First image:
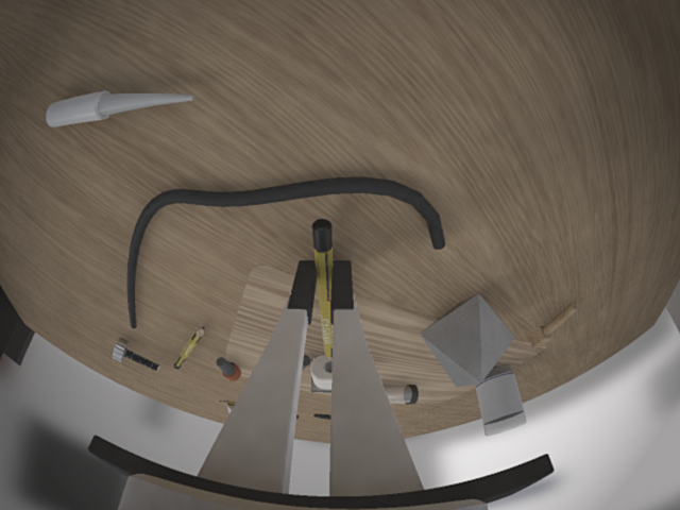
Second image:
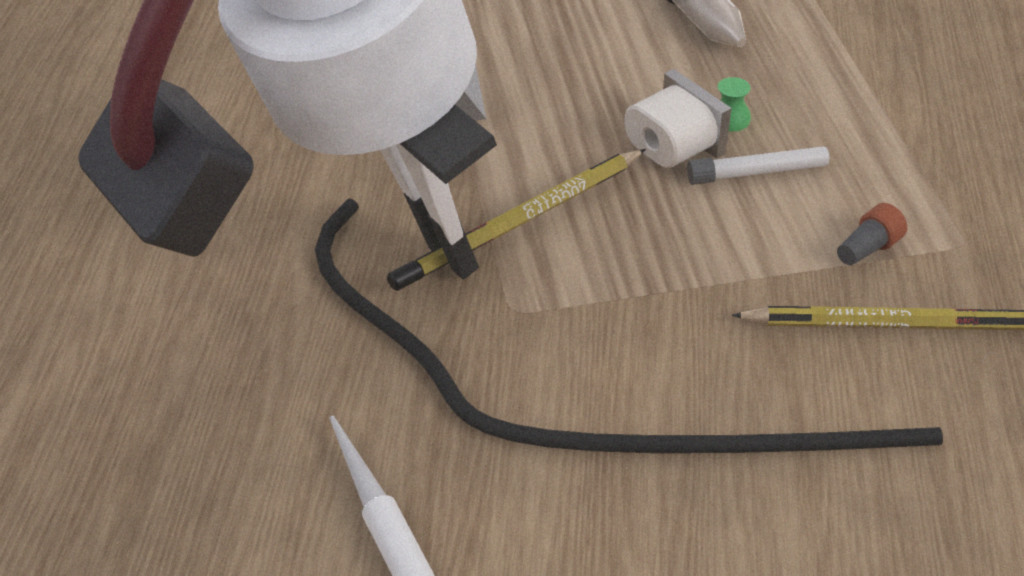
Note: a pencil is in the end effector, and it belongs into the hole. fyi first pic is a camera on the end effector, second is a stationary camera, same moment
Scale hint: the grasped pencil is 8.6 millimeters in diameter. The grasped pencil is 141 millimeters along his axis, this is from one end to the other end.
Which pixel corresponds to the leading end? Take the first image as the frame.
[330, 360]
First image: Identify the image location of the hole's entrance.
[330, 366]
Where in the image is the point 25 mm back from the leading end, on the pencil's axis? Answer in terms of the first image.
[329, 347]
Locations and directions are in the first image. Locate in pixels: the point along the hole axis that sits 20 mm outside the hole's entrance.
[329, 357]
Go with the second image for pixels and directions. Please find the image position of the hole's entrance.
[650, 139]
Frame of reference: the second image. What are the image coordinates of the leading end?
[645, 149]
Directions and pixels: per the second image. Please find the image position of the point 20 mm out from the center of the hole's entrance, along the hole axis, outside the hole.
[617, 156]
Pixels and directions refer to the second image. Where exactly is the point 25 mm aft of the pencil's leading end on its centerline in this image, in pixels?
[603, 171]
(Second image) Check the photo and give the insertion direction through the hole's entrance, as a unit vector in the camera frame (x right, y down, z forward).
[0.80, -0.44, 0.42]
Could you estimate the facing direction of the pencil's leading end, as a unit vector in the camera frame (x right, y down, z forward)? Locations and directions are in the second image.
[0.80, -0.44, 0.42]
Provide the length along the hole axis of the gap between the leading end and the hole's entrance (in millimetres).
2.9
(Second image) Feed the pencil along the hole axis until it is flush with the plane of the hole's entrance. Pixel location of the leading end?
[649, 146]
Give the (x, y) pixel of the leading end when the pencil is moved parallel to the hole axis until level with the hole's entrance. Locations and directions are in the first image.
[330, 361]
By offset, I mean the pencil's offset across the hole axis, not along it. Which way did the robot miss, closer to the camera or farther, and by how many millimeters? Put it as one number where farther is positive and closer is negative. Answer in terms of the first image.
+4.5 mm
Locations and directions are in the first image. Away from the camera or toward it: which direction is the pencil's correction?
Toward the camera.
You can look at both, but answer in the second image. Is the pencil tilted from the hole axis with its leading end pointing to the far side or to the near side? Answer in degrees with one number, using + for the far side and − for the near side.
0.0
